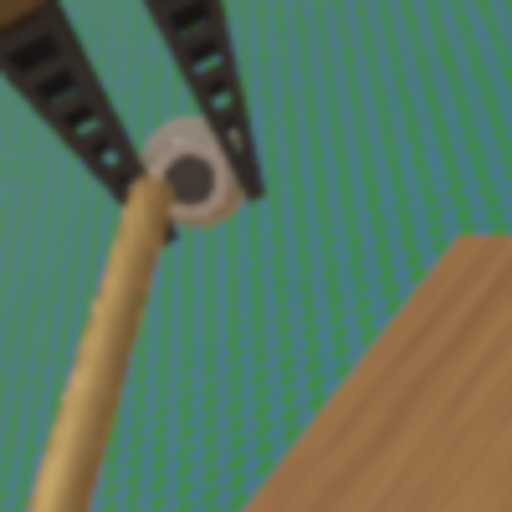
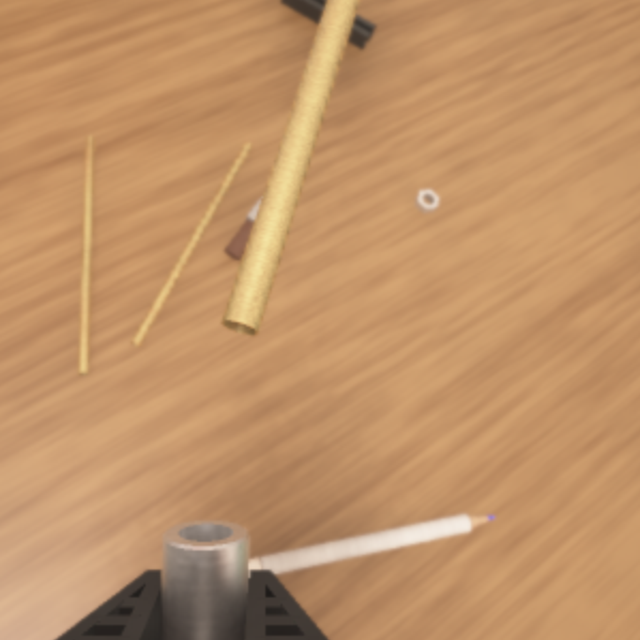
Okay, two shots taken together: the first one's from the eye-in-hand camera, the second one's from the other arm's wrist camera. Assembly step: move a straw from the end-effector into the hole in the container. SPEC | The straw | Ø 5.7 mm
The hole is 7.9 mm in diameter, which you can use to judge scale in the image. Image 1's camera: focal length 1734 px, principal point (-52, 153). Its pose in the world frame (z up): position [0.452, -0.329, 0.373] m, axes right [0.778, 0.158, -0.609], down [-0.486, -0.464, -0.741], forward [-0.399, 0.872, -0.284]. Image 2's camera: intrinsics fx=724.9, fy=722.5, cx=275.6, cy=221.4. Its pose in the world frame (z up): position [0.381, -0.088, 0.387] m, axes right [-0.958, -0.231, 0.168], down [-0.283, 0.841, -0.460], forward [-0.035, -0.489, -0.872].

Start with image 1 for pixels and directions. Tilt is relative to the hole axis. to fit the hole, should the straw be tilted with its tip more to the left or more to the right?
left

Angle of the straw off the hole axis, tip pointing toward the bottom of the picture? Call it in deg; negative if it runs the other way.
-23.9

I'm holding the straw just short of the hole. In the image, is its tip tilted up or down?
Up

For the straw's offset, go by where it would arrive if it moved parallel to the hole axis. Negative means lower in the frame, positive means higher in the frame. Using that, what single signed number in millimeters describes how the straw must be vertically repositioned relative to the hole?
+1.3 mm

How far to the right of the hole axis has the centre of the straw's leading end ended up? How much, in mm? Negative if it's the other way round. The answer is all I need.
-4.4

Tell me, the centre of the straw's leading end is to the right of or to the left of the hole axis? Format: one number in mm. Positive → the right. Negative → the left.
-4.4
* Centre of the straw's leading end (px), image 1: (152, 194)
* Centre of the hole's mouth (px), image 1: (189, 180)
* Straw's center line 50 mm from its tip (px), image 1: (92, 395)
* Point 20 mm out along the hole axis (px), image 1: (187, 183)
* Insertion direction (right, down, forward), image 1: [0.15, -0.01, 0.99]
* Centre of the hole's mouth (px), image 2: (206, 532)
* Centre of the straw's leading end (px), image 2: (239, 328)
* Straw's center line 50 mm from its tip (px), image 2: (323, 63)
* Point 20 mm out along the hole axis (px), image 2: (208, 390)
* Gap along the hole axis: 29.2 mm
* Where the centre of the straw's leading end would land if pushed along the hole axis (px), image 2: (237, 534)
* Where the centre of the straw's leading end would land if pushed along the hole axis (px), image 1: (159, 188)

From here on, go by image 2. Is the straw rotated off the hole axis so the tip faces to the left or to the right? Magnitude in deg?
Left, 16.8 degrees
